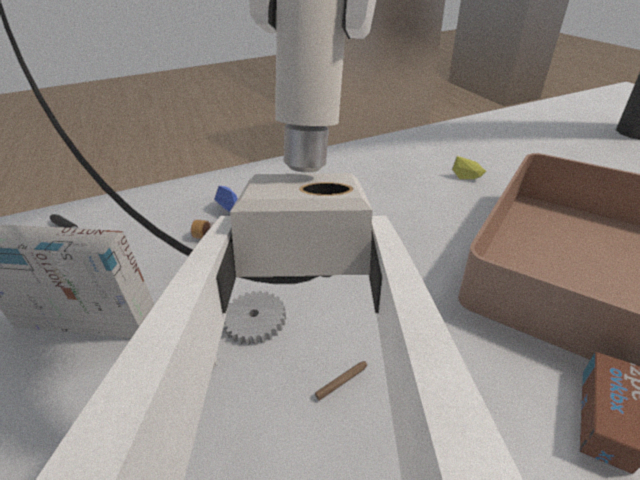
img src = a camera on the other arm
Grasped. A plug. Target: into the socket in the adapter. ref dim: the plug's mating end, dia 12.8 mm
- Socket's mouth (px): [326, 188]
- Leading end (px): [304, 168]
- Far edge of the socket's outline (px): [325, 182]
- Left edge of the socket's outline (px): [302, 188]
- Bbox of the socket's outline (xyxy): [302, 183, 350, 195]
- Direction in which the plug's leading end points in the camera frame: [-0.06, 0.91, 0.42]
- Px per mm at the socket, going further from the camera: 0.9
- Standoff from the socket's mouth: 3 mm
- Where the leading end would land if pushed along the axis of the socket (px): [304, 179]
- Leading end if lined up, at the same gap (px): [326, 177]

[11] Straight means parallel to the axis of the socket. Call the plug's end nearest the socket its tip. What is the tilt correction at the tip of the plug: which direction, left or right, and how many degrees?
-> Right, 4°

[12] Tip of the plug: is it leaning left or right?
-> Left.

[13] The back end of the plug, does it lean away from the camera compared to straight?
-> No

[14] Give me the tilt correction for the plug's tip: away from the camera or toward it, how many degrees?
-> Toward the camera, 3°

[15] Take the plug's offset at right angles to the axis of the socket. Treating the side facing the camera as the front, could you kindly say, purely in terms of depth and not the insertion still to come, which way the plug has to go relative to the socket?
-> Toward the front

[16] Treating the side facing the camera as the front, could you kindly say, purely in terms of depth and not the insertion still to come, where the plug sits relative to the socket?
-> Behind it
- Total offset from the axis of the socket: 13 mm
